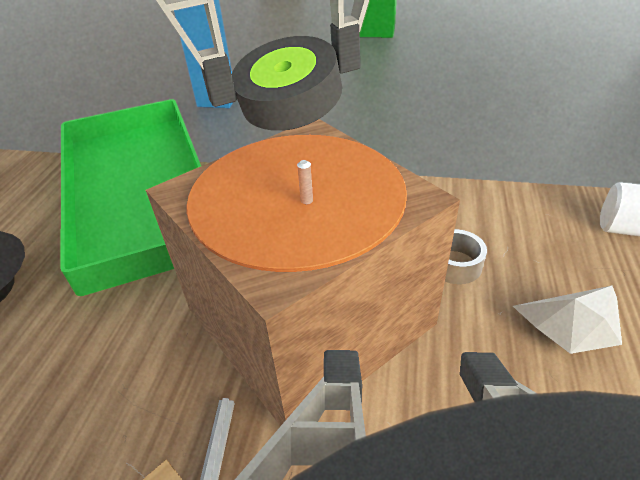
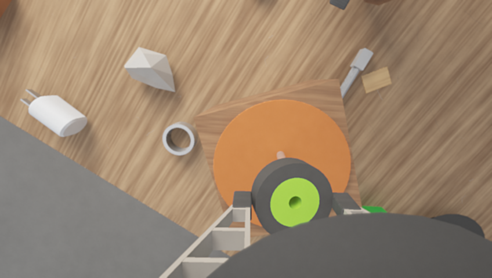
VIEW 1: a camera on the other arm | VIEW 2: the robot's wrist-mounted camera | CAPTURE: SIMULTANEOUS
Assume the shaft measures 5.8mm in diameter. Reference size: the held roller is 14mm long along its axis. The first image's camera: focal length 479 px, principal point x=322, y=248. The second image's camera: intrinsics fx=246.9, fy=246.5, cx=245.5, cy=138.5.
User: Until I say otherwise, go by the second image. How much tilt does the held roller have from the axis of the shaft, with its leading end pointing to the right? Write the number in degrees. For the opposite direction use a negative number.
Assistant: -13
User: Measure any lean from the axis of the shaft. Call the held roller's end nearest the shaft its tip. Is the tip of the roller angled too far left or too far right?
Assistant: Too far left
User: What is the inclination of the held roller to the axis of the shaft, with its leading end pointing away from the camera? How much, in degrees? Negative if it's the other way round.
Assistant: +2
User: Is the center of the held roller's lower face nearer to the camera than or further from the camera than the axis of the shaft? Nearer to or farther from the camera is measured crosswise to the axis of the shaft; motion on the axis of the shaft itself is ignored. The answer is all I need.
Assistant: further
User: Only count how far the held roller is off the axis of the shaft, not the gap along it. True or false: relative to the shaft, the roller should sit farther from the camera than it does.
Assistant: False
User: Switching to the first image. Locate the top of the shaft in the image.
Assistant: x=303, y=162
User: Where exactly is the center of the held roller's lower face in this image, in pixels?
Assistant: x=292, y=97
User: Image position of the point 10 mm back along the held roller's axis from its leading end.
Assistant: x=285, y=76
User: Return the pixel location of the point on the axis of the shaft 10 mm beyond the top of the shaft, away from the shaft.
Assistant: x=301, y=141
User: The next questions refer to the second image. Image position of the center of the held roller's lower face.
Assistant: x=286, y=192
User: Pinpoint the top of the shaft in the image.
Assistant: x=283, y=164
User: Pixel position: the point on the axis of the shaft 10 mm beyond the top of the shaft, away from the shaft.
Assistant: x=284, y=169
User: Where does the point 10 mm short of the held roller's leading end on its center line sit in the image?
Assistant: x=292, y=199
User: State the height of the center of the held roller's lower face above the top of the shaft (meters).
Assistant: 0.0258
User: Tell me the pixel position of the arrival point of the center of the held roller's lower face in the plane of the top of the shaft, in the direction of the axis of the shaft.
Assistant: x=282, y=176
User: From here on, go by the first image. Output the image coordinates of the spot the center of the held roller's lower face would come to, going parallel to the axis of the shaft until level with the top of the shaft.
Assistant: x=297, y=152
